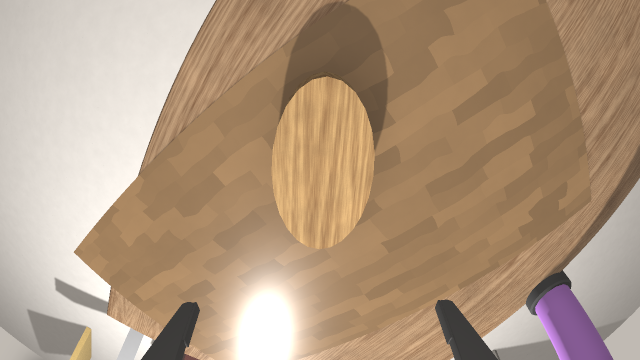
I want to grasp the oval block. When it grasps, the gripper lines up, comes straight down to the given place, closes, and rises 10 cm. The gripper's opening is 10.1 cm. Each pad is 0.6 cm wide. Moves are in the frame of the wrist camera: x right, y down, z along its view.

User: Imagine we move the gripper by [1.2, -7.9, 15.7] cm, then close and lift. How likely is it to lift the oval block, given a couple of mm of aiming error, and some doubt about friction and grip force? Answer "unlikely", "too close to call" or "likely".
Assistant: too close to call

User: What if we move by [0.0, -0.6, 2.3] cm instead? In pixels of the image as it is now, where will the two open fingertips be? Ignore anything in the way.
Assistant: [214, 276] and [421, 274]

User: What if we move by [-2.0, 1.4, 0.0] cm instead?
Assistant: [163, 328] and [389, 336]

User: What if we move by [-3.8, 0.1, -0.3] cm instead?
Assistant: [124, 299] and [349, 314]

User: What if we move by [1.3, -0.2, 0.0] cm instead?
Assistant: [227, 303] and [463, 295]

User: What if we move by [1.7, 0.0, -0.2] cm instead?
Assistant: [234, 311] and [472, 301]

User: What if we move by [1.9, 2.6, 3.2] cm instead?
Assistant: [259, 328] and [443, 320]

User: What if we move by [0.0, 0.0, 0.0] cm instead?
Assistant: [197, 306] and [435, 303]

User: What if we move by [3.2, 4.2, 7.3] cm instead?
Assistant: [290, 323] and [436, 315]
